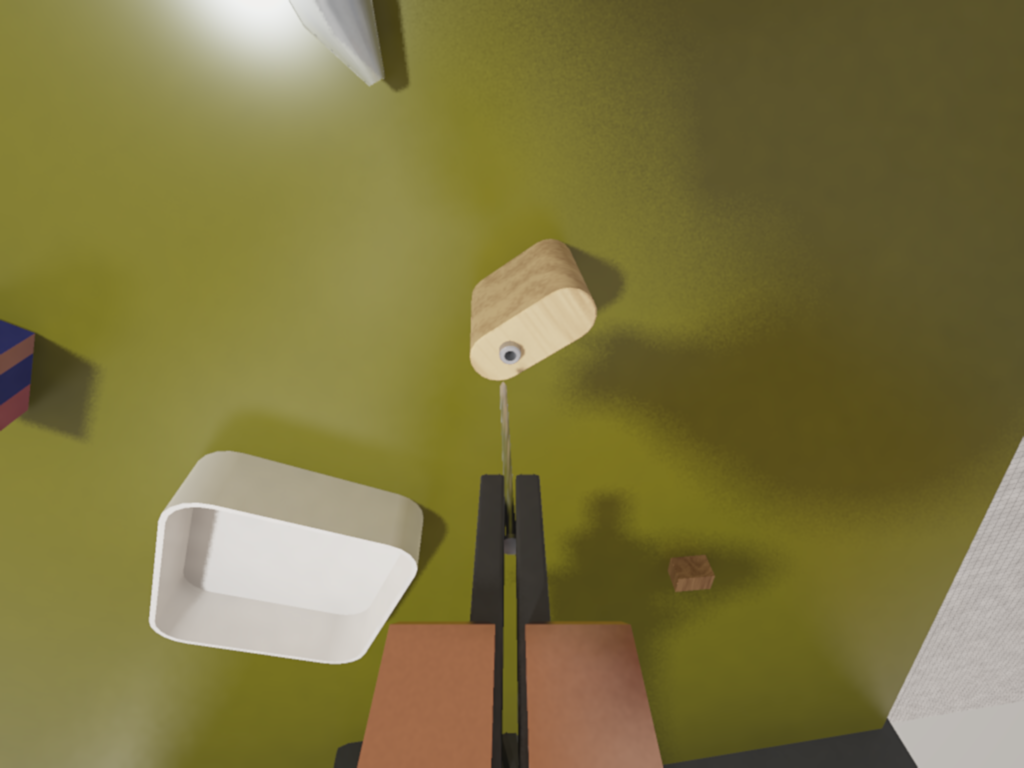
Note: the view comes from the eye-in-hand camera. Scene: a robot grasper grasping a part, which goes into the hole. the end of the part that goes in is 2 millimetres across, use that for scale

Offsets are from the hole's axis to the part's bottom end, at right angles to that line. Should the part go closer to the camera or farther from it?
Closer

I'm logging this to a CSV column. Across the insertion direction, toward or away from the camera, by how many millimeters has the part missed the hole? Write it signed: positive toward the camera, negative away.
-5

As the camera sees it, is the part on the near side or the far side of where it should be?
the far side

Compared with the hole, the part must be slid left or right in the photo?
Right

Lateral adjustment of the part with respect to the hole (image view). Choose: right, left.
Right

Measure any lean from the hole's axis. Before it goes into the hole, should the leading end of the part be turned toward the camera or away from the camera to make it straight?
toward

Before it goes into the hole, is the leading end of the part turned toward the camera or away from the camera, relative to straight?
away

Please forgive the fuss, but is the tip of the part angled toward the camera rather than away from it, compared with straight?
No
